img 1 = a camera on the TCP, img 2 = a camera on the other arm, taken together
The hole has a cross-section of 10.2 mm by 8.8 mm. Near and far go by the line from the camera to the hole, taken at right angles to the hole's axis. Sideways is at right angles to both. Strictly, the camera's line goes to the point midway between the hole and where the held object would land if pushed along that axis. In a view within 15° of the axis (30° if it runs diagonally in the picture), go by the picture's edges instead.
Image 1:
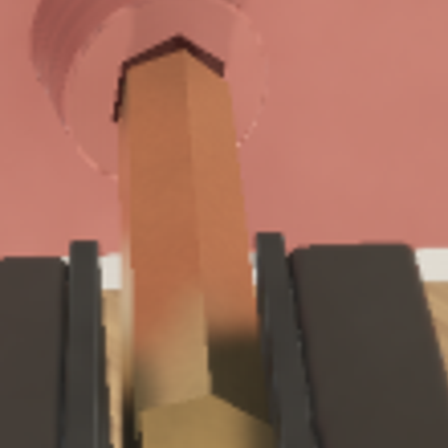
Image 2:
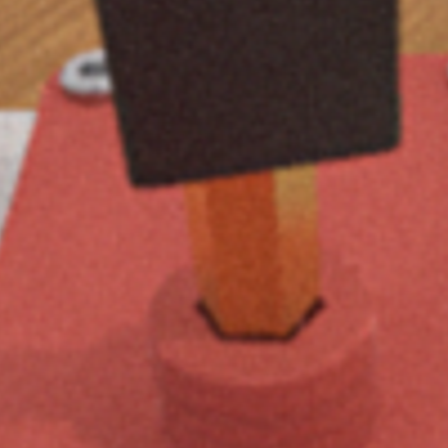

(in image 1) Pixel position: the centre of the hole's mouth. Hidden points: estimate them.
(168, 91)

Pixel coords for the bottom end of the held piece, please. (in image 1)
(173, 99)

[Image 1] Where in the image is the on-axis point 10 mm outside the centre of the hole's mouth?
(211, 155)

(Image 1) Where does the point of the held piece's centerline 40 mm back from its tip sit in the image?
(194, 437)

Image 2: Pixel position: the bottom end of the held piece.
(259, 293)

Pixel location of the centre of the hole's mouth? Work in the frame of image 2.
(260, 305)

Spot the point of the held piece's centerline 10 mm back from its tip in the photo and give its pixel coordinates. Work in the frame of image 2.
(251, 210)

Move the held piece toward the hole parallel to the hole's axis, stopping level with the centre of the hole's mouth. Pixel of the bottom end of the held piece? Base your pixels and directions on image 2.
(260, 305)

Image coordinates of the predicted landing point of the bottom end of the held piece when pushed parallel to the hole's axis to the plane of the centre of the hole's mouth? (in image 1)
(168, 91)

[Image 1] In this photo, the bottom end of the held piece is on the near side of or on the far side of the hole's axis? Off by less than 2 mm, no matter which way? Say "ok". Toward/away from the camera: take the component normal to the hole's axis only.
ok

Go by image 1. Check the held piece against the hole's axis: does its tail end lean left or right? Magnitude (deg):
Left, 14°

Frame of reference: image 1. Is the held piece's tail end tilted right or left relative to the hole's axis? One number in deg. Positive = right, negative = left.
-14
